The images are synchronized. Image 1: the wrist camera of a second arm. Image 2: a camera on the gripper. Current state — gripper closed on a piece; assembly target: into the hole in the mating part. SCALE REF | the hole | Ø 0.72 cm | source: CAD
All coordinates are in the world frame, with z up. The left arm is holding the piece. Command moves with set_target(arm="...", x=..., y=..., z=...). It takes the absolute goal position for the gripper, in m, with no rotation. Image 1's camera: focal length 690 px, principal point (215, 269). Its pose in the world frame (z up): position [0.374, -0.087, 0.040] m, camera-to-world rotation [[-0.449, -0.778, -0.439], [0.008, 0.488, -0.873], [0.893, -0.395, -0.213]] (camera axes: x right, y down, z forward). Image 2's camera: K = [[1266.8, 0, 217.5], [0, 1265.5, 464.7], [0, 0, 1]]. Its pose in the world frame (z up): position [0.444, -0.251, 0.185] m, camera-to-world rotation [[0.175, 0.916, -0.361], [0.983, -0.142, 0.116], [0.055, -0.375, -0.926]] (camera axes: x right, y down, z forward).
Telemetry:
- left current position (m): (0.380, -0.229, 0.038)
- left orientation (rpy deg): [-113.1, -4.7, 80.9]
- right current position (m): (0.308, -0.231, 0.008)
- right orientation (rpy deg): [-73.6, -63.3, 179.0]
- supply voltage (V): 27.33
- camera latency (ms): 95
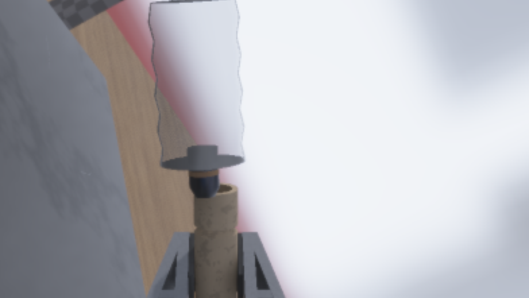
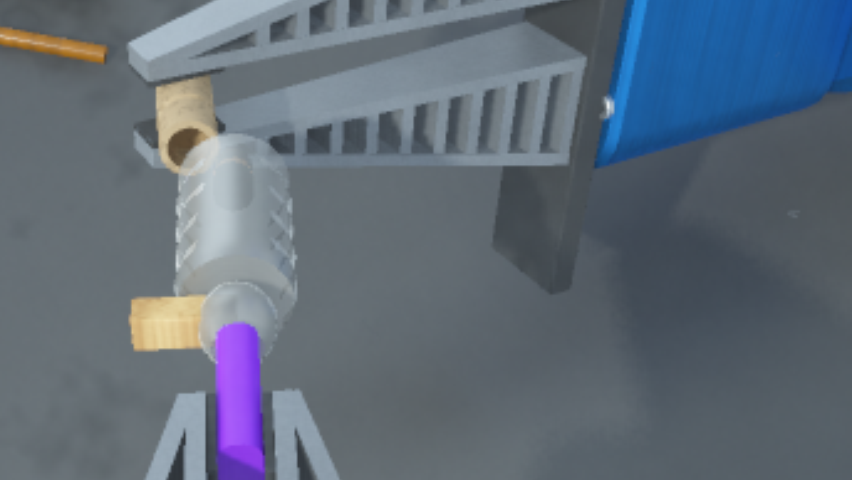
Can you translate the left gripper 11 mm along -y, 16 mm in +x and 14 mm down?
set_target(arm="left", x=0.396, y=-0.240, z=0.024)

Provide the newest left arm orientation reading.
[-113.1, -4.7, 80.9]

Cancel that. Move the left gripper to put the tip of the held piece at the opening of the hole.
set_target(arm="left", x=0.378, y=-0.236, z=0.039)
